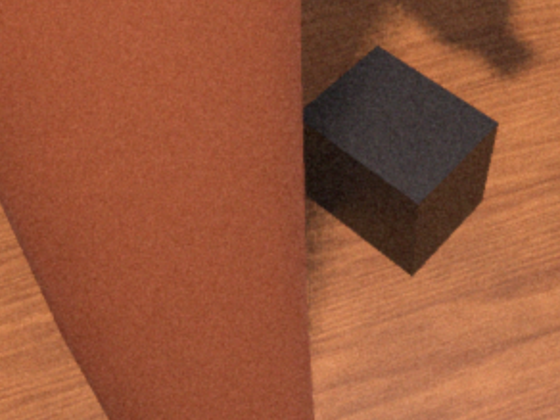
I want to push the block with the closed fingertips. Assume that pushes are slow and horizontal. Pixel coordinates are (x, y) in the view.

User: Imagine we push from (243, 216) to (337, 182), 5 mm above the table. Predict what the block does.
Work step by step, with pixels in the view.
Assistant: In the view, it goes mostly right.
The center of mass is at (395, 161). Projected to the push's height, it's at (393, 193).
The push's line passes above the center of mass.
Pushing right, above the center of mass, turns it clockwise.
Answer: It slides, and turns clockwise by about 15° (seen from above).
